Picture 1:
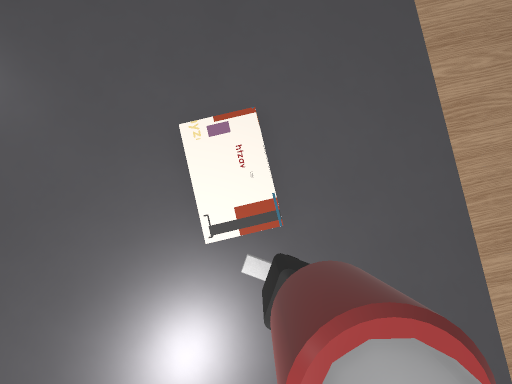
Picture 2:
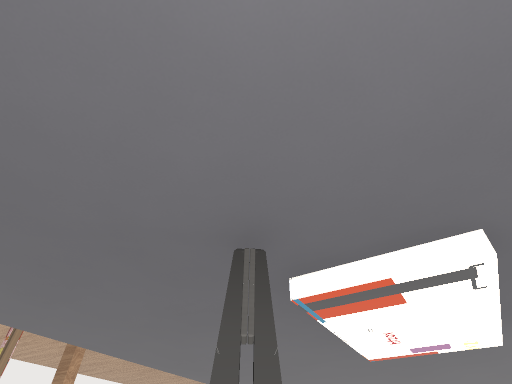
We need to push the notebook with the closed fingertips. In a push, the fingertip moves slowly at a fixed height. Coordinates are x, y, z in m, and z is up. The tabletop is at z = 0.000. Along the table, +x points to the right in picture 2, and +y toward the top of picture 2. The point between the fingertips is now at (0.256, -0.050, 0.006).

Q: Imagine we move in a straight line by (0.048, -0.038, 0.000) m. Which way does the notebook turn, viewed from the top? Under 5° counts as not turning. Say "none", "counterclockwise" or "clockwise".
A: none

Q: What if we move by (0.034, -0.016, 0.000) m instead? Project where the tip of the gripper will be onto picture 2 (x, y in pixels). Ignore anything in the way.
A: (324, 273)

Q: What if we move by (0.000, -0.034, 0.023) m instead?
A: (249, 339)

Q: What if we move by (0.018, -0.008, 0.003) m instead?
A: (292, 268)

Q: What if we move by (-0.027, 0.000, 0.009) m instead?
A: (181, 272)

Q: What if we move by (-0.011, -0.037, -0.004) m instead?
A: (229, 283)

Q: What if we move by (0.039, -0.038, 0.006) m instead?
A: (330, 305)
